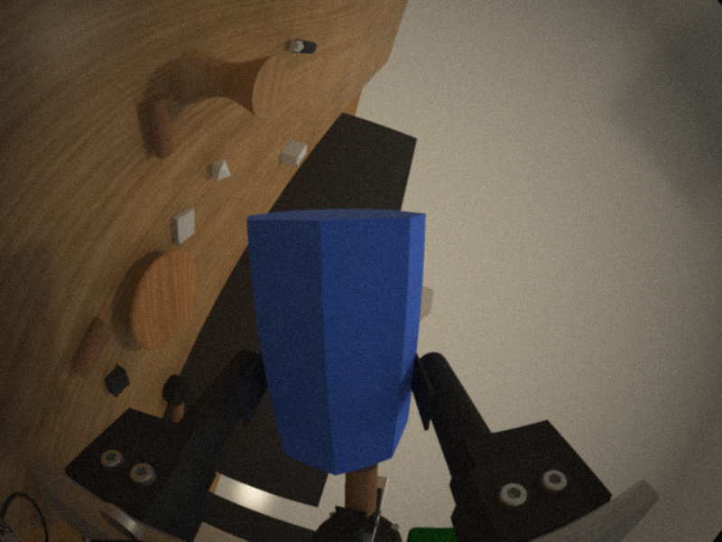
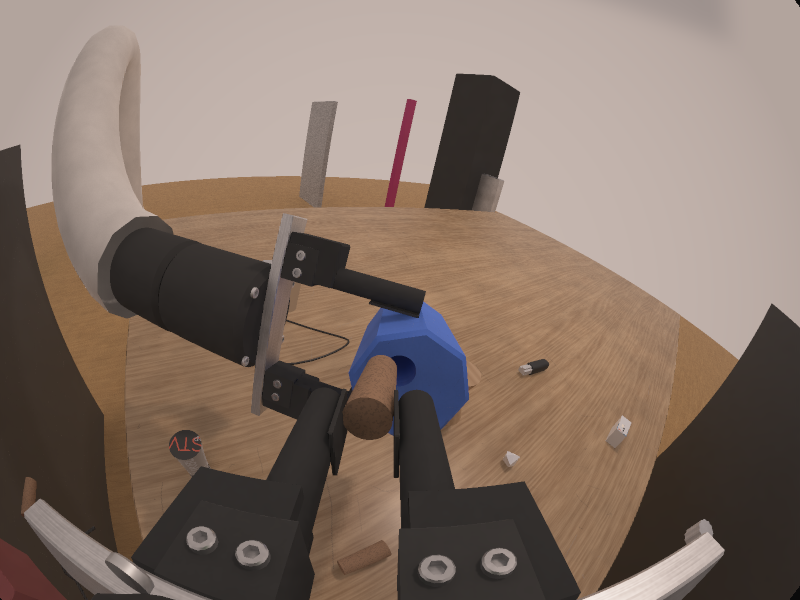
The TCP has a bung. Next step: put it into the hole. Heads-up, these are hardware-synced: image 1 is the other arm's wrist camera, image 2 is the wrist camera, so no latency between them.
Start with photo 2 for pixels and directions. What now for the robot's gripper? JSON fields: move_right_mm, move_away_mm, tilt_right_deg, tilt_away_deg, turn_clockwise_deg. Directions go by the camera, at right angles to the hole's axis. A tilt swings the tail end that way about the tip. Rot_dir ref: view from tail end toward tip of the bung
{"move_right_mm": 6.7, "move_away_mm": 2.7, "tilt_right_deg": 3, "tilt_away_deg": 0, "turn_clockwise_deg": 0}
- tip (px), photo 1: (362, 461)
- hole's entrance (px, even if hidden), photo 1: (358, 437)
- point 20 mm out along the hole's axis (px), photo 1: (358, 466)
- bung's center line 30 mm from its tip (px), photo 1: (360, 500)
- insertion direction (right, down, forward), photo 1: [0.00, -0.97, -0.25]
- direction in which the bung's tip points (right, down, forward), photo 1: [0.01, -0.98, -0.20]
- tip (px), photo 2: (381, 369)
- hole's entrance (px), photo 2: (399, 371)
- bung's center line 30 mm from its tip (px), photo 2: (369, 410)
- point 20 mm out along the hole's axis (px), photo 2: (399, 394)
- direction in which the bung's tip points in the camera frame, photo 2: [0.07, -0.16, 0.98]
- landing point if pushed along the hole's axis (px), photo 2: (382, 363)
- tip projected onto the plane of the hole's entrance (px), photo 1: (362, 451)
